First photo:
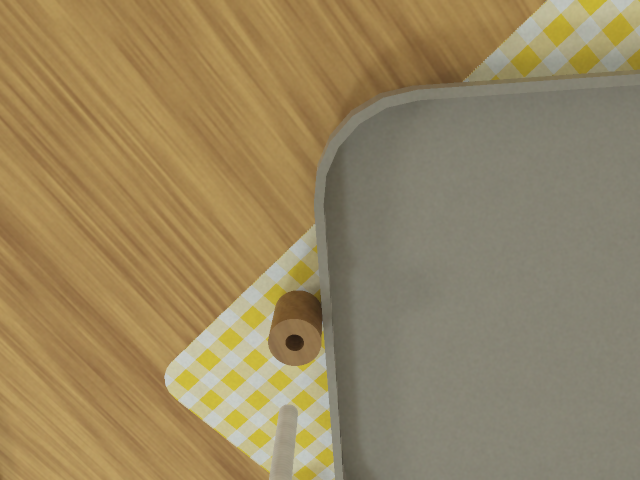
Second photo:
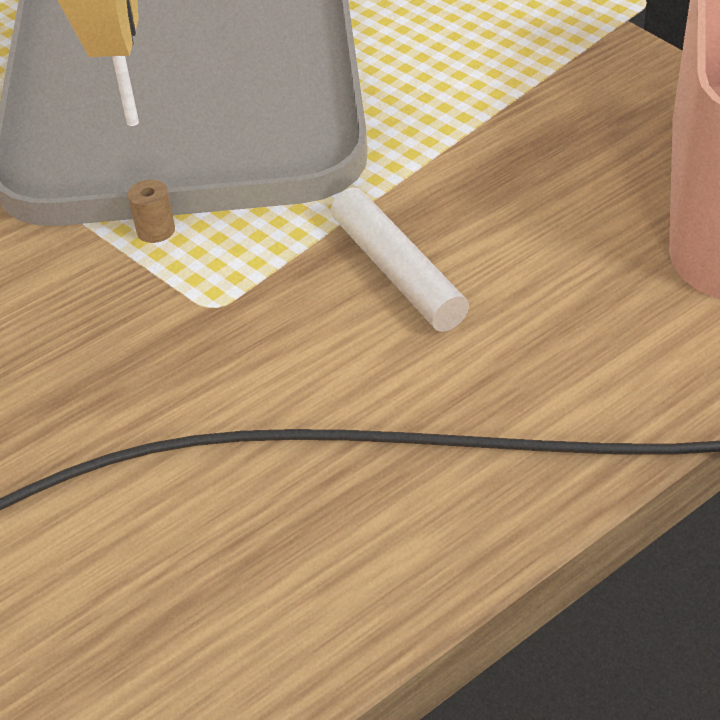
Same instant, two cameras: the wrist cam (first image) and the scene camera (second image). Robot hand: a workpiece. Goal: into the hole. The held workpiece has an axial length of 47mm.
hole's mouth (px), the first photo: [294, 342]
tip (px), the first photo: [288, 412]
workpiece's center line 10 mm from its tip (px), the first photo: [284, 443]
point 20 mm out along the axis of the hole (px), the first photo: [289, 386]
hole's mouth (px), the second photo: [147, 192]
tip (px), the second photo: [132, 122]
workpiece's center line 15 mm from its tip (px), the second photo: [124, 85]
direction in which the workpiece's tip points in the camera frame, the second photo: [0.05, 0.69, 0.73]
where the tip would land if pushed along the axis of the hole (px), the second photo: [147, 191]
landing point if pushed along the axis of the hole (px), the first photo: [296, 342]

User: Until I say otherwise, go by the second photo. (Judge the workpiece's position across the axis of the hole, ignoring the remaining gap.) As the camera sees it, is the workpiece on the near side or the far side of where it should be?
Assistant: the far side

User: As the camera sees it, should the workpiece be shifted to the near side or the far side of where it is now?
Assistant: the near side

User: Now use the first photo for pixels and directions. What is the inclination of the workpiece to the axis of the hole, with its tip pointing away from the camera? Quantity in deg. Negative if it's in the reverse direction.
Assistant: 0
